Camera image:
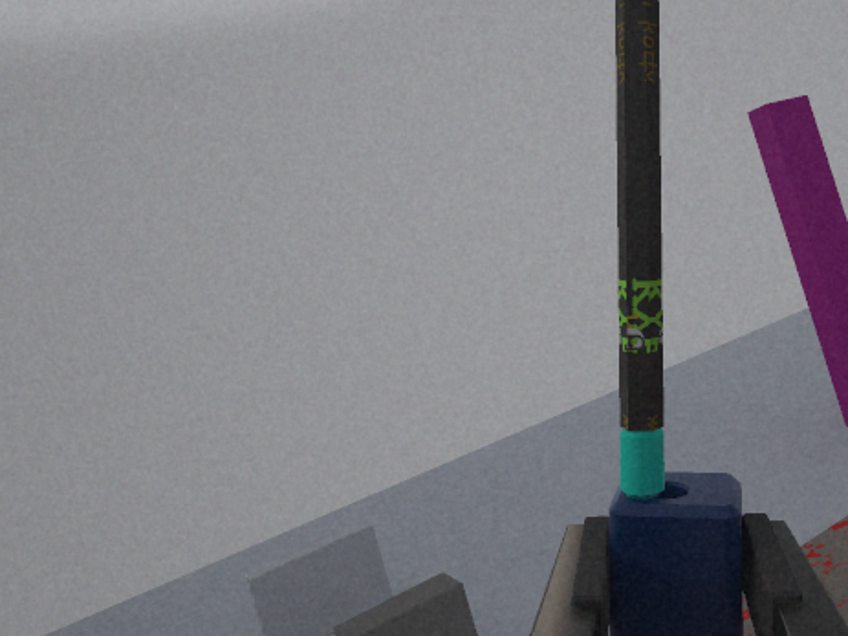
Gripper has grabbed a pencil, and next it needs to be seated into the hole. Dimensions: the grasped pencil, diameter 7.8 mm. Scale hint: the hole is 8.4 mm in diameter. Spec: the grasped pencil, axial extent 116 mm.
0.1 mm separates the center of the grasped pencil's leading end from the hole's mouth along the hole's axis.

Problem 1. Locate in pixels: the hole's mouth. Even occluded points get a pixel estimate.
(664, 489)
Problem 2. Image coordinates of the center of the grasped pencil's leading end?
(642, 493)
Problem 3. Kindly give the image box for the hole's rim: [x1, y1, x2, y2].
[640, 482, 687, 497]
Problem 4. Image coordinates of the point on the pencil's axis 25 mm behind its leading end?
(640, 349)
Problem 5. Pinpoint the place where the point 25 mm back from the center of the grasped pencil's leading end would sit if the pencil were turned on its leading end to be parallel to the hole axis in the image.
(640, 349)
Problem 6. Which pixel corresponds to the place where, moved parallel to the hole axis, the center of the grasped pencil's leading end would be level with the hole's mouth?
(642, 494)
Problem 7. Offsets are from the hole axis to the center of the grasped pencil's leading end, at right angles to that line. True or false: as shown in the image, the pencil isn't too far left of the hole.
False
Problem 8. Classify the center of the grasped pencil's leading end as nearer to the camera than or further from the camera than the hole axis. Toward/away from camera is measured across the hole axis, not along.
nearer
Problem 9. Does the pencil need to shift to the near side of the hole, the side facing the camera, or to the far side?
far
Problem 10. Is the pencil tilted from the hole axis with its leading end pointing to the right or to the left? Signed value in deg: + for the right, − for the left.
0
